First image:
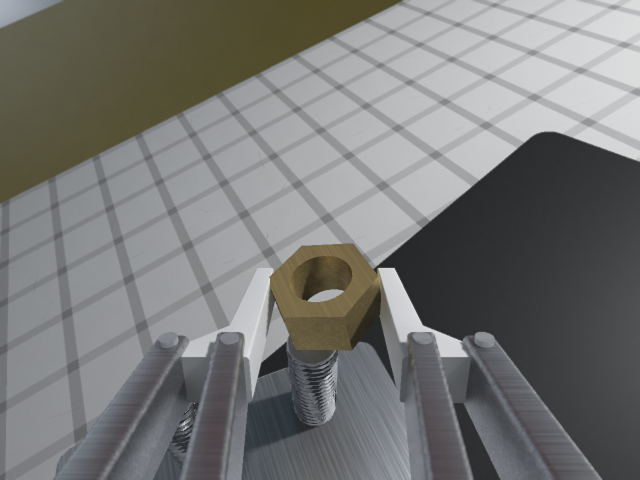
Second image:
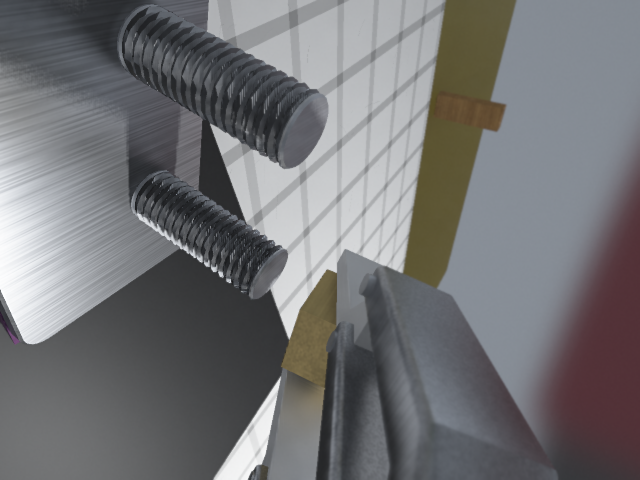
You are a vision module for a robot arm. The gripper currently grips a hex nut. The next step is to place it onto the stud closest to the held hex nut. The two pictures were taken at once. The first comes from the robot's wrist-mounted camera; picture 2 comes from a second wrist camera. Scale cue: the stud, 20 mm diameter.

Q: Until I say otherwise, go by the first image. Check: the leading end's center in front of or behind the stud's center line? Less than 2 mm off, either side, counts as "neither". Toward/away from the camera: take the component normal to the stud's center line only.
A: neither
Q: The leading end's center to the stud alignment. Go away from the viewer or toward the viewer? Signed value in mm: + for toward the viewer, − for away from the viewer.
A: 0.6
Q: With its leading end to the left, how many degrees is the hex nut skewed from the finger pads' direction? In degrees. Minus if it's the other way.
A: -10.1
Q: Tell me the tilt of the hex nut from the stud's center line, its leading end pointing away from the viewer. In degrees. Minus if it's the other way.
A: -3.6
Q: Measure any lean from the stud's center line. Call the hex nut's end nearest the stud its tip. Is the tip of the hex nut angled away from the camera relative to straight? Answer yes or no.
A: no
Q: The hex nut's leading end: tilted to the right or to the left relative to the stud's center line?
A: right
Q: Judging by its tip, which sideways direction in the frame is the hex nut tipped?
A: Right
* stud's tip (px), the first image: (312, 341)
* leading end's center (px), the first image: (329, 311)
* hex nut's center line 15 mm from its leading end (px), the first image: (321, 281)
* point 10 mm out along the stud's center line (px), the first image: (311, 326)
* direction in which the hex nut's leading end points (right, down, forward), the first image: [0.19, 0.75, 0.64]
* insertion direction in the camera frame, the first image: [0.01, 0.72, 0.69]
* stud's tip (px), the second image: (270, 275)
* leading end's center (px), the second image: (308, 321)
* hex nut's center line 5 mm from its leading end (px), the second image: (322, 328)
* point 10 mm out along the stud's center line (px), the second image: (295, 292)
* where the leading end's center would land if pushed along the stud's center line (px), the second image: (264, 290)
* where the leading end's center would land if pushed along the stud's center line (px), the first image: (329, 340)
